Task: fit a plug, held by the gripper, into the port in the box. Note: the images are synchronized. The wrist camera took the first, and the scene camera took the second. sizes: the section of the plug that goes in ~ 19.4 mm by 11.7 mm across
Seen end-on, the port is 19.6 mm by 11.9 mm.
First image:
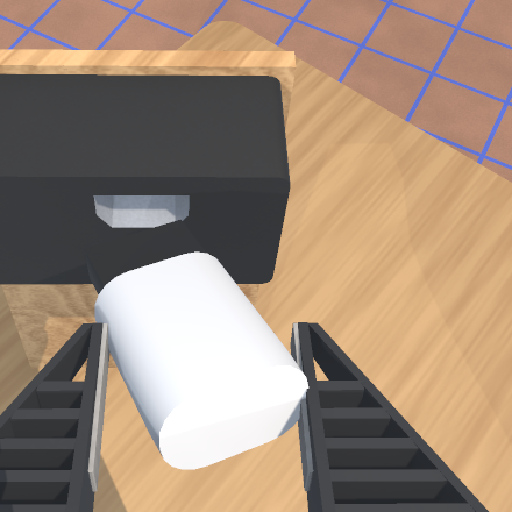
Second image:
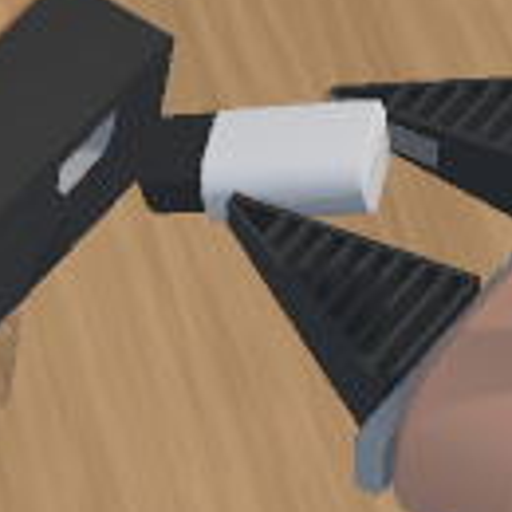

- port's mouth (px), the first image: (142, 212)
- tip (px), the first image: (136, 257)
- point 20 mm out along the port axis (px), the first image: (139, 295)
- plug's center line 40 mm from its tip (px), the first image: (220, 392)
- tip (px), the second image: (154, 170)
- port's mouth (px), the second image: (85, 156)
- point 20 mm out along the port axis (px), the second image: (165, 204)
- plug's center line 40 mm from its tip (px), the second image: (346, 158)
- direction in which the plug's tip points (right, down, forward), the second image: [-0.89, 0.00, 0.45]
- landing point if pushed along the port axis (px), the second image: (89, 131)
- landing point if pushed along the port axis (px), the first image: (139, 188)

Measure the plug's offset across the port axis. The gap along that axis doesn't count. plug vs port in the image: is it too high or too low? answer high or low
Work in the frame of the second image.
high

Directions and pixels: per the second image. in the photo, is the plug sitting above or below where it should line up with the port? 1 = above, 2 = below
1

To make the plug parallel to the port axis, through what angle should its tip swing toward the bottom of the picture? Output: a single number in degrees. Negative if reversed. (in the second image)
-32

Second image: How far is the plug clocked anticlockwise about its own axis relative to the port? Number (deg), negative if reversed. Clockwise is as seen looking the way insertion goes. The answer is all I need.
1

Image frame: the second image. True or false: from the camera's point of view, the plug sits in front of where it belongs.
True

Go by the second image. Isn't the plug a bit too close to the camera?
Yes

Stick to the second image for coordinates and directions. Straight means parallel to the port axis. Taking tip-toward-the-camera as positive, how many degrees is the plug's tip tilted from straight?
-6 degrees

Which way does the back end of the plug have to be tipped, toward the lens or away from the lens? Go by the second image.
Away from the lens

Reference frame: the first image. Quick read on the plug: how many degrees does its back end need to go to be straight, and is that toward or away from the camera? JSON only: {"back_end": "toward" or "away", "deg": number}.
{"back_end": "away", "deg": 26}

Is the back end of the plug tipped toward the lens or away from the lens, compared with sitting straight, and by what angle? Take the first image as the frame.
Toward the lens, 26°
